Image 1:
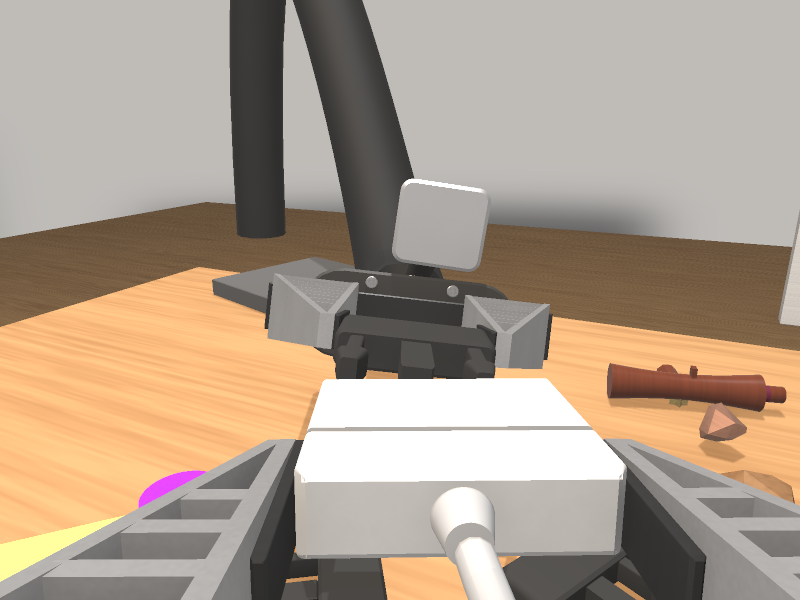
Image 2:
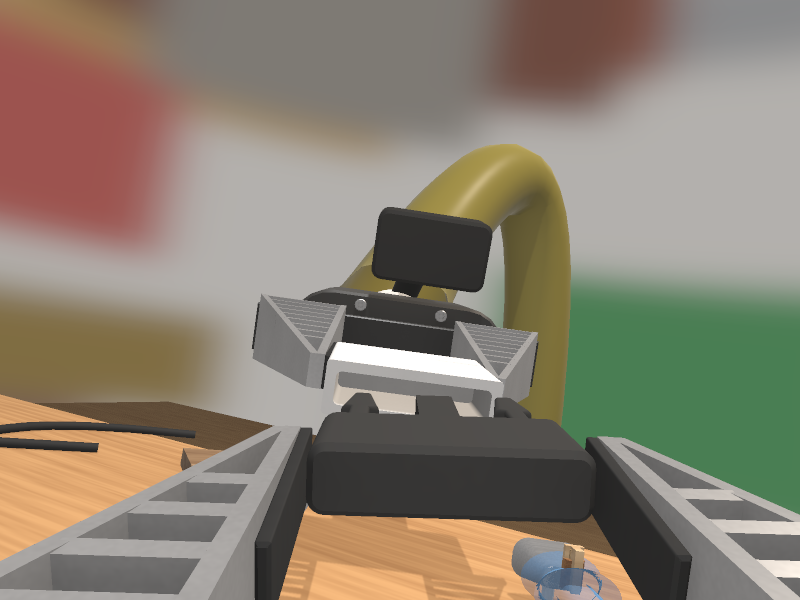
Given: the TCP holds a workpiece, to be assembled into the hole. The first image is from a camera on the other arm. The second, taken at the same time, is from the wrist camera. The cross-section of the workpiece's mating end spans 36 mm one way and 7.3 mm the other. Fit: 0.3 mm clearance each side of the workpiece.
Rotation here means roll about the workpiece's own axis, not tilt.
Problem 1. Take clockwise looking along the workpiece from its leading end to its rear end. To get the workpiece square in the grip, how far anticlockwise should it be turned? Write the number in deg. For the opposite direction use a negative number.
0
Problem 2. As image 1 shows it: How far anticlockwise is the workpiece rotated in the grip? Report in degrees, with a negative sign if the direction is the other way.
0
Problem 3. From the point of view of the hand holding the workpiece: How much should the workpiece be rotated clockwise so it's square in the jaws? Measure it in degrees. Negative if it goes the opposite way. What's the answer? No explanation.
0
